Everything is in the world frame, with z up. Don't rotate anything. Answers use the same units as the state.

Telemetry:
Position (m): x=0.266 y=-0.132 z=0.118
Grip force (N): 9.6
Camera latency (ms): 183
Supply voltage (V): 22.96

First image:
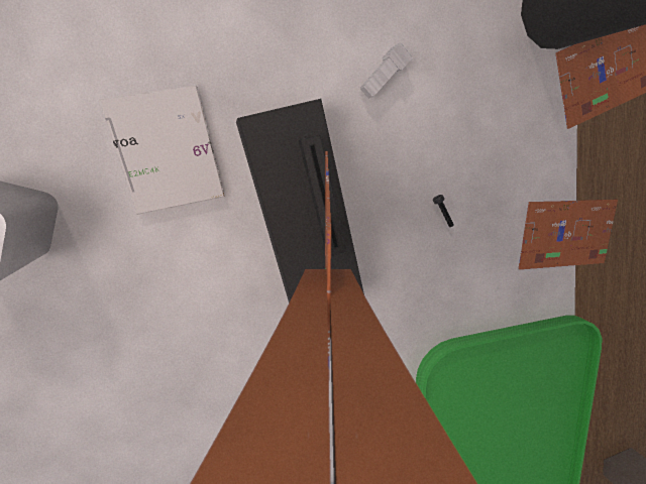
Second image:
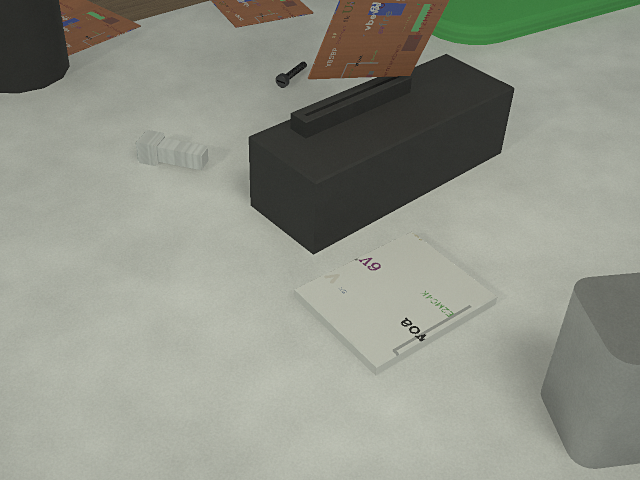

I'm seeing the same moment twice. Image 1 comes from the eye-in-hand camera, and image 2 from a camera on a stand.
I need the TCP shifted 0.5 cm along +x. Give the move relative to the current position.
x=0.005 y=0.000 z=0.000
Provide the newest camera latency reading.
183 ms
